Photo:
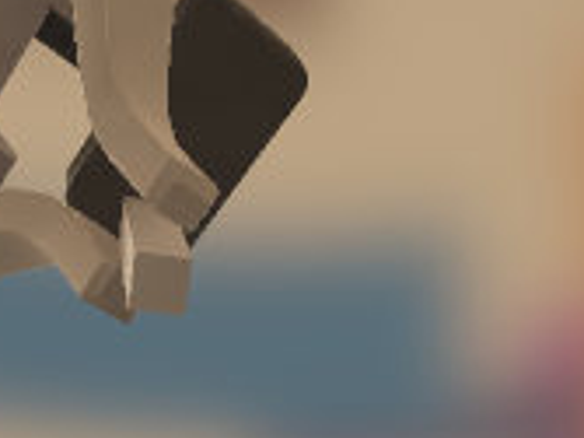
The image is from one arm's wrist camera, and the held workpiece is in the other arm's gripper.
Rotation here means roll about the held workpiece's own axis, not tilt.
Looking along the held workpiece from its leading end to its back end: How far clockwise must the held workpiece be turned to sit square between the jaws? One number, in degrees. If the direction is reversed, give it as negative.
28
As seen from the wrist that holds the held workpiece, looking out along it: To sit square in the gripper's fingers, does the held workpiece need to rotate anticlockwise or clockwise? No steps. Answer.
anticlockwise
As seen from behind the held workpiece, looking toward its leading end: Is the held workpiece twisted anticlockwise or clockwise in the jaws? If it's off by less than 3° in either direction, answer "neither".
clockwise
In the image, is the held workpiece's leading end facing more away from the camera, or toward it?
toward
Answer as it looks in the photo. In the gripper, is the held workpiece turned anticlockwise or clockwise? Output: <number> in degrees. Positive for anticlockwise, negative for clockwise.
28
